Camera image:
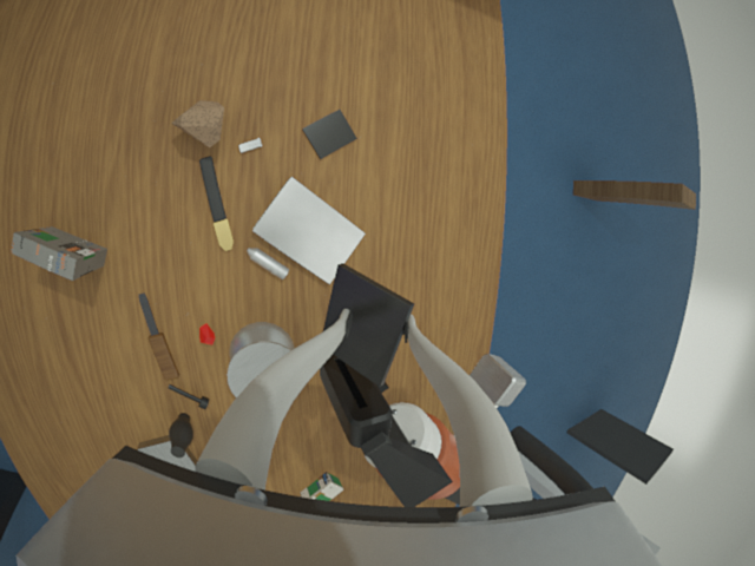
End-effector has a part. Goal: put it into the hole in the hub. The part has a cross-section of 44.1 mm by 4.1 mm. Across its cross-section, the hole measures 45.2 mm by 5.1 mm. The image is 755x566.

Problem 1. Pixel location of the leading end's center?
(350, 363)

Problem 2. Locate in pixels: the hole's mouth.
(350, 381)

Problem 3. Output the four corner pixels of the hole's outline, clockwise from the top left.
(334, 359), (342, 357), (368, 406), (359, 408)

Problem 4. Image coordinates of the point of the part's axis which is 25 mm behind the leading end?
(360, 329)

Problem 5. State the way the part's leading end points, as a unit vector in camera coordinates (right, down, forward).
[-0.26, 0.86, 0.43]

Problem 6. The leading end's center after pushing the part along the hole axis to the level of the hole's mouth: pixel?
(350, 384)

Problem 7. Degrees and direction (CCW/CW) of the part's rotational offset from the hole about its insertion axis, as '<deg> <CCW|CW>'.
32 CCW

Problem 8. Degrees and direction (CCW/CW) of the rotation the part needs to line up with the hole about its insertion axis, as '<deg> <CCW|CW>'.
32 CW

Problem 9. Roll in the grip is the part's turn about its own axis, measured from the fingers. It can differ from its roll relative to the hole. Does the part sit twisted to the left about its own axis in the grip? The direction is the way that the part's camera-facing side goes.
Yes

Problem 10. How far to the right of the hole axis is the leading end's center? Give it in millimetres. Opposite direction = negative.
0

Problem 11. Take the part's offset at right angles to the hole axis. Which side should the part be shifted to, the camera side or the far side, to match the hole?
The far side, 3 mm.

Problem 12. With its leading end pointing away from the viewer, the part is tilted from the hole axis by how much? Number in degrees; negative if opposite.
+2

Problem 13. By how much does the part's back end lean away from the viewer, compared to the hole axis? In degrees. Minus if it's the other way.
-2

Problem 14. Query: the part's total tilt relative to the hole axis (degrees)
11
